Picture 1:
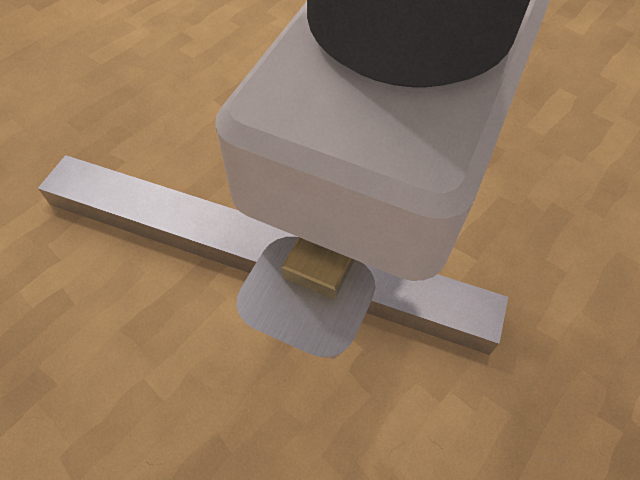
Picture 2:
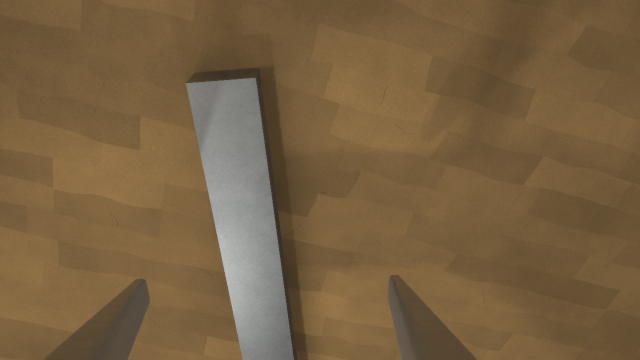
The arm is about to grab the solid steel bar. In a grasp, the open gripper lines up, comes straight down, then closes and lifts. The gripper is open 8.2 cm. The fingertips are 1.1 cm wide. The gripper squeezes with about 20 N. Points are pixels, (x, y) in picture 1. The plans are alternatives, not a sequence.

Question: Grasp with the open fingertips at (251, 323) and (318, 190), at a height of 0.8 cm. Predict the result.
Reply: It's held firmly, and lifts cleanly.

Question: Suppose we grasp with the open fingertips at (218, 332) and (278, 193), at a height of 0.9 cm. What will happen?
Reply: It's held firmly, and lifts cleanly.

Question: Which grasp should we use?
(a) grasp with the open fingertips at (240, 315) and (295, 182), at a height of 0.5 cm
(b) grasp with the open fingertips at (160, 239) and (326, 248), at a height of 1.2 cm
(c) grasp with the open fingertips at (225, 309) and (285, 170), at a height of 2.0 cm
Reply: (a)

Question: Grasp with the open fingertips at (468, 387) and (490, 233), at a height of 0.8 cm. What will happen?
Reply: It swings in the fingers, since they grip too far from its center of mass.

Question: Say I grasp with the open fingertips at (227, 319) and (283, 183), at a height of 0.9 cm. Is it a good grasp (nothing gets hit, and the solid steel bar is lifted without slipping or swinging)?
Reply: Yes

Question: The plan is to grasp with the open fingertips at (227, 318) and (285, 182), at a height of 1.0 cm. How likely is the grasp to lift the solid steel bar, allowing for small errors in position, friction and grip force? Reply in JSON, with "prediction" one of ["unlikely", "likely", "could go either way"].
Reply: {"prediction": "likely"}

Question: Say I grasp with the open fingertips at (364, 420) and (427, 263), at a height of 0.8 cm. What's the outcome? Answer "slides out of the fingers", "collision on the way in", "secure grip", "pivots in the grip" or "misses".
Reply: pivots in the grip

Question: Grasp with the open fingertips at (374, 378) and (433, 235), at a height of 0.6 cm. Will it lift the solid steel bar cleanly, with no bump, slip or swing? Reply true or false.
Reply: false
